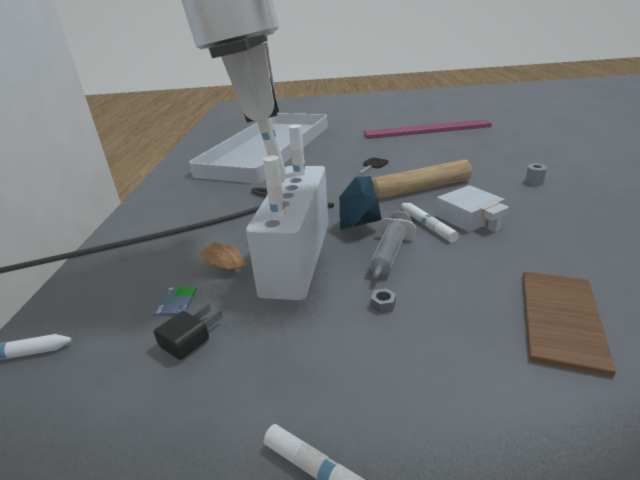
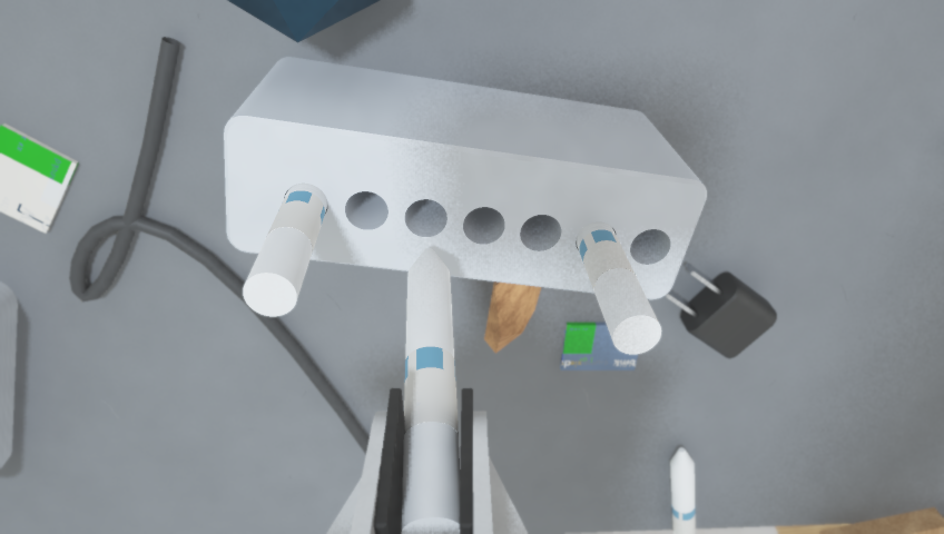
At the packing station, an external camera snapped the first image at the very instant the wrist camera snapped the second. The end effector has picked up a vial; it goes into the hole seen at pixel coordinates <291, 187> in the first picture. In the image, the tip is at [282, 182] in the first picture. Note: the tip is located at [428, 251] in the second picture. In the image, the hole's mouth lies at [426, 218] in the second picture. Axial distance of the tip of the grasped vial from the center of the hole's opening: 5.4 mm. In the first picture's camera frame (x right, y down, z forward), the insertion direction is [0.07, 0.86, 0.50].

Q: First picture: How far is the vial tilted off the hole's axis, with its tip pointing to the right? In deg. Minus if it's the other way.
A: 9
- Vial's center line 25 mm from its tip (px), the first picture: [274, 154]
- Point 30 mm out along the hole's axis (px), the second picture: [424, 279]
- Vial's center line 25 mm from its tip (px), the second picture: [429, 319]
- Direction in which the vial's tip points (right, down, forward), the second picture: [-0.06, -0.65, 0.76]
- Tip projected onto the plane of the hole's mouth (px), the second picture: [428, 241]
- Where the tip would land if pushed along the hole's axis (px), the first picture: [283, 188]

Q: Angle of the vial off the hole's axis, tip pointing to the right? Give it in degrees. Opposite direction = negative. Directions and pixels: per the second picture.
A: -1
